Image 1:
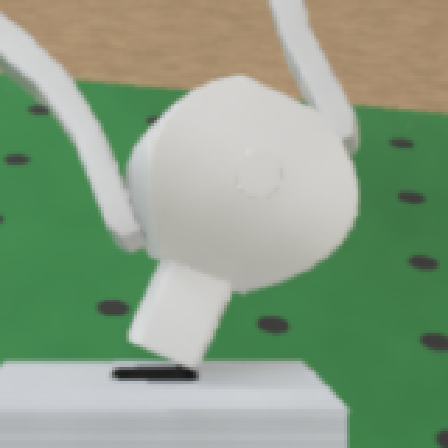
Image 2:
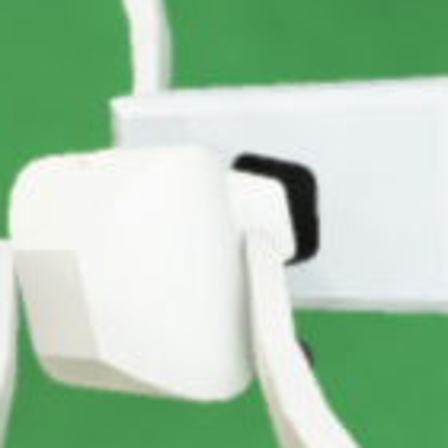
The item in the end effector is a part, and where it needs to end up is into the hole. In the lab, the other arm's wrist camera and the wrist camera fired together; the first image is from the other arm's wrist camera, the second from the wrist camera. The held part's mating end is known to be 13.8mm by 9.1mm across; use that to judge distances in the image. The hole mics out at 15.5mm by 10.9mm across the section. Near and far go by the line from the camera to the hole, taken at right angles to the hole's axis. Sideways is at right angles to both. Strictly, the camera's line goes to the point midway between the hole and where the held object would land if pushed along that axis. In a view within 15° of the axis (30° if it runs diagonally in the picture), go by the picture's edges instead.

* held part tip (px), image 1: [160, 353]
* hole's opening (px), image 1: [154, 373]
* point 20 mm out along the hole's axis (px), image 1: [154, 223]
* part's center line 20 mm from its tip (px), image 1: [220, 216]
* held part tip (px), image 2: [264, 219]
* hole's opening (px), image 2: [275, 213]
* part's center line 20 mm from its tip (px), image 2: [156, 262]
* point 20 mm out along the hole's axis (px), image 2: [226, 241]
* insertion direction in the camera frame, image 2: [0.43, -0.16, 0.89]
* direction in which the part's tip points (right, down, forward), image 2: [0.75, -0.25, 0.62]
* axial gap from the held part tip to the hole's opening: 2.6 mm
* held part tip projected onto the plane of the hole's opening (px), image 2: [269, 216]
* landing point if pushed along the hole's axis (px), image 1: [160, 372]
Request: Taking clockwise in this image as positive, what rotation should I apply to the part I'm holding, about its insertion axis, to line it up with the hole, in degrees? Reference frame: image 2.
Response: +6°
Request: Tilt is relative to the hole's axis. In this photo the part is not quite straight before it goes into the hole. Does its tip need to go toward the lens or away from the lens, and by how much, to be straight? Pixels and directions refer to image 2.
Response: Away from the lens, 24°
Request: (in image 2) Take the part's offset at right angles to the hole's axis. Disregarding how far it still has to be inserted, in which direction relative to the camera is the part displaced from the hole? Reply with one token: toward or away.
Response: away
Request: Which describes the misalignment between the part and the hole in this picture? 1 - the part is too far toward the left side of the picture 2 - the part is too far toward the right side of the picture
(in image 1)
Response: 2
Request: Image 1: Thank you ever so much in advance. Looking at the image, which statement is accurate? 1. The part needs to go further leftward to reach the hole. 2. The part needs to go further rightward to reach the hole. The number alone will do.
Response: 1
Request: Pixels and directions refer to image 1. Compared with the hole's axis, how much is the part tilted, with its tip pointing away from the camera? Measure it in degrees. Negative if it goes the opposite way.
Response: -7
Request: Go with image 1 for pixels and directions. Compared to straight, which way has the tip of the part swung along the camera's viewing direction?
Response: Toward the camera
